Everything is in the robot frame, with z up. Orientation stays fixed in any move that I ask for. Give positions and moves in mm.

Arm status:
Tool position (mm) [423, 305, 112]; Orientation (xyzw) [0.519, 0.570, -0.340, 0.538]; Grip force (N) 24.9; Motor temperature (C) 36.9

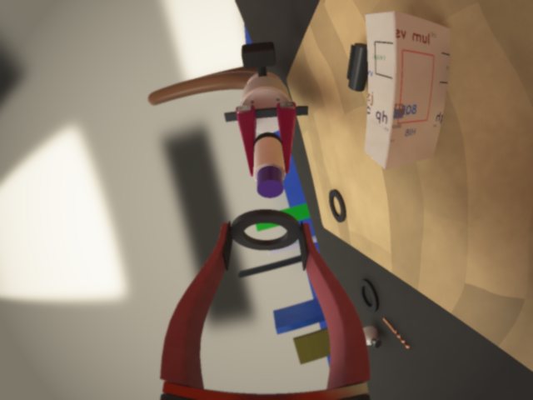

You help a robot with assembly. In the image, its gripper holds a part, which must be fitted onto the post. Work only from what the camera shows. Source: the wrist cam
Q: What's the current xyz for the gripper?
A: [423, 305, 112]

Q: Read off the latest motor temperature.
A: 36.9 C

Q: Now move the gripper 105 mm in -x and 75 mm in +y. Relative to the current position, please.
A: [-105, 75, 0]
